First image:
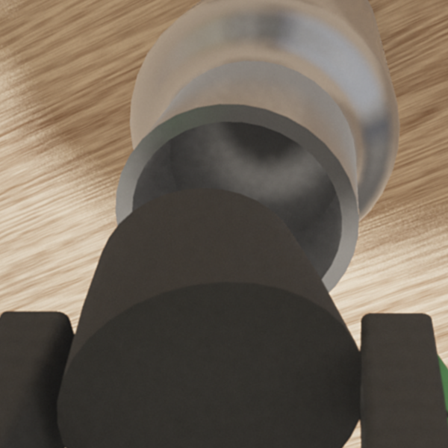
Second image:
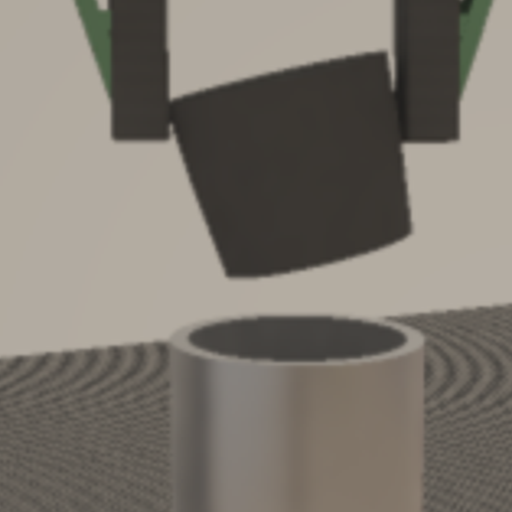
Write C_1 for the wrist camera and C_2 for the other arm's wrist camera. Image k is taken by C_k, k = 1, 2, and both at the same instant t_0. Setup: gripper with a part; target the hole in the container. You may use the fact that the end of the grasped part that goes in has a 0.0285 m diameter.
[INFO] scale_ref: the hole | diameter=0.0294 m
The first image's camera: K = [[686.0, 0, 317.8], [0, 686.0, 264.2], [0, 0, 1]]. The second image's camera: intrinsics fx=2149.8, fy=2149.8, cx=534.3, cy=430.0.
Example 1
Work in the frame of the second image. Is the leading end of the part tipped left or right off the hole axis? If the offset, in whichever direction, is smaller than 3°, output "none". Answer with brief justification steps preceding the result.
Leading end at (319, 253)
20 mm back along its center line: (283, 106)
If it were straight, that would be at (319, 103)
The difference has a component of 36.7 px left
At about 7.61 px/mm, that's 36.7 / 7.61 = 4.8 mm
Its rear end leans asin(4.8 / 20) = 14° that way, so its leading end points right
So: right

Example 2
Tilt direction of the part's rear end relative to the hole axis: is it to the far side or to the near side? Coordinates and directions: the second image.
far side

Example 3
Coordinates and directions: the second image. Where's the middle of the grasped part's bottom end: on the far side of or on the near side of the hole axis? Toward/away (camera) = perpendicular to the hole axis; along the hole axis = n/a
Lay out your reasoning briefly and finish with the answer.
The second image: leading end at (319, 253), hole at (298, 337)
The first image: leading end at (202, 279), hole at (237, 224)
Let g be the gap along the axis, d the offset away from the second image's camera, and s the offset to the right in the second image
s ≈ 2.8 mm
In the second image it looks 11.4 mm out along the axis: 0.98 g + 0.21 d = 11.4
In the first image it looks 8.1 mm out along the axis: 0.45 g + 0.87 d + 0.21 s = 8.1
Solving: g = 11.0 mm, d = 2.9 mm
So: far side

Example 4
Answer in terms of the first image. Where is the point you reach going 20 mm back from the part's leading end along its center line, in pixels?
(216, 383)

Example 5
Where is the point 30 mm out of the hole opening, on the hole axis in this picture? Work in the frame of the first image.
(197, 350)

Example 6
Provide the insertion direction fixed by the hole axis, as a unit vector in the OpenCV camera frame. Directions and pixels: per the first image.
[0.03, -0.48, 0.88]

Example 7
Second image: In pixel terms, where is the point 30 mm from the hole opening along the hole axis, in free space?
(298, 113)

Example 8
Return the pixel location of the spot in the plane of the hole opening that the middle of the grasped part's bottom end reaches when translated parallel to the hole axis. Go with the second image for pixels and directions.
(319, 333)

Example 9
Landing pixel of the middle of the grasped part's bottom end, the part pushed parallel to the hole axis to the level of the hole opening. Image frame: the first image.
(216, 241)
